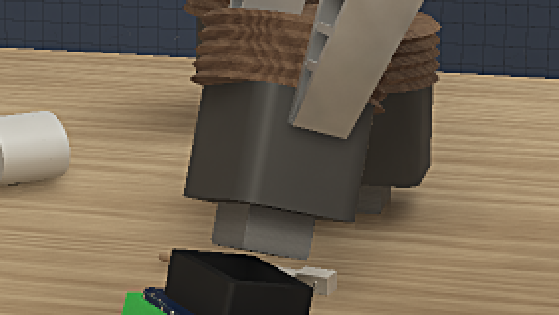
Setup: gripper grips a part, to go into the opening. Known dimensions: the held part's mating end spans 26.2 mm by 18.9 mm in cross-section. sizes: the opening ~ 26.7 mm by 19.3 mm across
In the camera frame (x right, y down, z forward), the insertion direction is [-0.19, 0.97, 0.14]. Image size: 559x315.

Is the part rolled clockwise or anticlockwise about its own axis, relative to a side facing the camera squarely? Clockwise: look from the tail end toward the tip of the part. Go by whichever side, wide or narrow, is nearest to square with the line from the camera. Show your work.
Across its tip, its midline runs from [227, 246] to [289, 257]
Square to the camera, that would run from [225, 246] to [291, 258]
So it's rolled about 20° anticlockwise
=> Anticlockwise
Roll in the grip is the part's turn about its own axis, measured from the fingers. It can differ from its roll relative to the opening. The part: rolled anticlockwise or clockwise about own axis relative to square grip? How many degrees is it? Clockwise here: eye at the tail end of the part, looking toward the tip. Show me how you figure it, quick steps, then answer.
Across its tip, its midline runs from [227, 246] to [289, 257]
Square in the fingers, that would run from [227, 246] to [289, 257]
So it's rolled about 0°
=> 0°
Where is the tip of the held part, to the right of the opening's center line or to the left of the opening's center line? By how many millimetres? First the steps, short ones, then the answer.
Tip at [258, 252], opening at [242, 268]
Gap along the axis ≈ 3.1 mm
Pushed straight in, it lands at [256, 263]
Its miss has a component of 12.7 px to the right
Scale that way ≈ 3.76 px/mm
Offset = 12.7 / 3.76 = 3.4 mm
=> Right, 3.4 mm
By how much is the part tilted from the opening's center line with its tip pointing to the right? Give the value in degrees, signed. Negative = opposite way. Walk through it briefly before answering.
Tip at [258, 252]
50 mm back along its center line: [290, 70]
If it were straight, that would be at [295, 71]
The difference has a component of 5.3 px to the left
At about 3.74 px/mm, that's 5.3 / 3.74 = 1.4 mm
Its tail end leans asin(1.4 / 50) = 2° that way, so its tip points to the right
=> 2
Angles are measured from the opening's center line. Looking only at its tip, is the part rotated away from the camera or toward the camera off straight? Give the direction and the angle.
Toward the camera, 12°
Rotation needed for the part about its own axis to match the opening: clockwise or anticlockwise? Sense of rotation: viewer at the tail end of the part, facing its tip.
Anticlockwise
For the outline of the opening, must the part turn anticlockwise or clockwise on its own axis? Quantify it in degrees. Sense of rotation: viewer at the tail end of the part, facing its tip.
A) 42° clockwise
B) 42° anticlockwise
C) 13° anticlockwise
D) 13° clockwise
C
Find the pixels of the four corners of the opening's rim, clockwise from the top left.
[187, 252], [248, 257], [298, 285], [235, 280]
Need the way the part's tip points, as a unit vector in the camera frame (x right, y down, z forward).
[-0.18, 0.98, -0.07]
